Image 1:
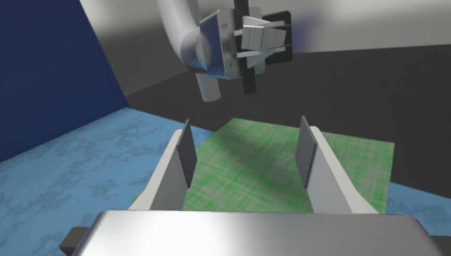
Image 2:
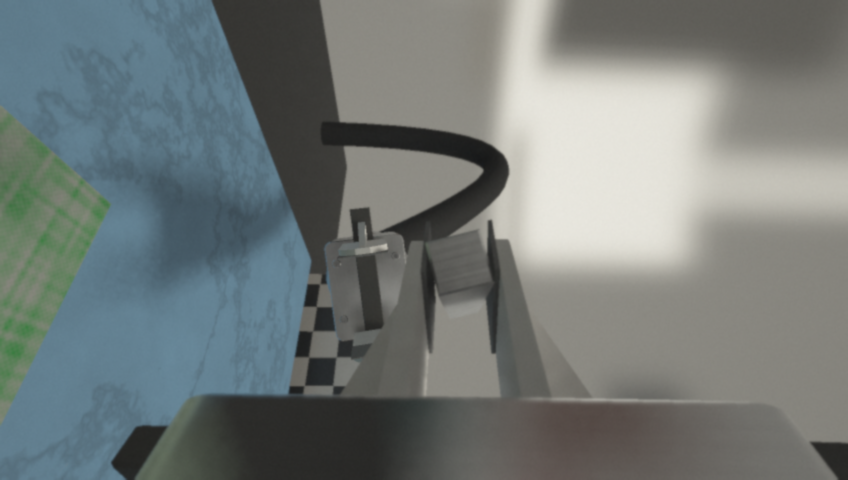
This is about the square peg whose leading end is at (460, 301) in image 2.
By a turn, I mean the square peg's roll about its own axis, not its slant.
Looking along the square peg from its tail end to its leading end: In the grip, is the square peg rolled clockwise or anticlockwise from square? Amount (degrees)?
Anticlockwise, 13°
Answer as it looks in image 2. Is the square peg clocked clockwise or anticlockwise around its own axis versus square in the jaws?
Anticlockwise
